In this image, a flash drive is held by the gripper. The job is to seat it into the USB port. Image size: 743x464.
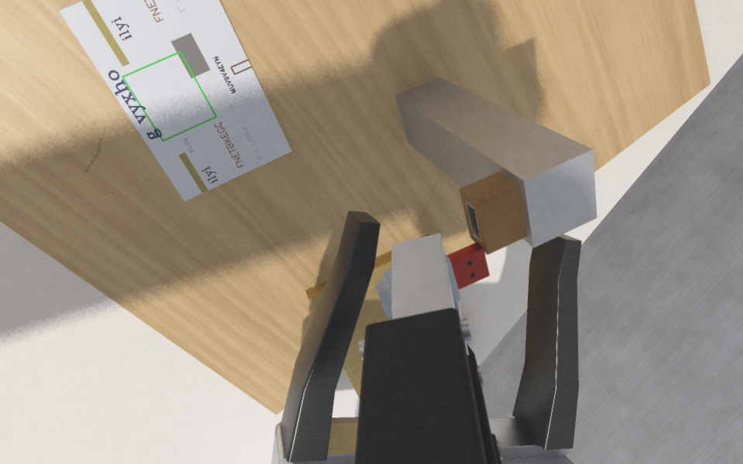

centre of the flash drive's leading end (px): [483, 258]
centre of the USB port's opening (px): [473, 221]
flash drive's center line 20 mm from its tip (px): [428, 283]
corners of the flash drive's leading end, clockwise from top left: [477, 241], [483, 248], [490, 276], [484, 268]
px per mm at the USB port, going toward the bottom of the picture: 3.1
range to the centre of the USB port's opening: 16.2 cm
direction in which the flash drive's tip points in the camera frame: [0.92, -0.39, 0.08]
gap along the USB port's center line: 0.3 mm
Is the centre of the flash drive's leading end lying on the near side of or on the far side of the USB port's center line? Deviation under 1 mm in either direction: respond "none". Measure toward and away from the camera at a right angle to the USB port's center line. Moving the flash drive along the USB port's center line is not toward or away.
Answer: far side
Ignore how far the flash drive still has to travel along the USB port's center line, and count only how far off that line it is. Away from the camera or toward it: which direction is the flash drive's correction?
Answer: Toward the camera.
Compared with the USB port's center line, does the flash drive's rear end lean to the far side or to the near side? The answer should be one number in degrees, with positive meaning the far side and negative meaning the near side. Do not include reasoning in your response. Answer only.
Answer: 2
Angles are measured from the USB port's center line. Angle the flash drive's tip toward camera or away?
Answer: away
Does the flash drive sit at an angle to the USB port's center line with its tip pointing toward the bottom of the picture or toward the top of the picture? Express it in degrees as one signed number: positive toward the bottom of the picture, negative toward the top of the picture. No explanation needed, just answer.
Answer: 1
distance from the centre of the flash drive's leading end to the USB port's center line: 13.8 mm
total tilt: 3°
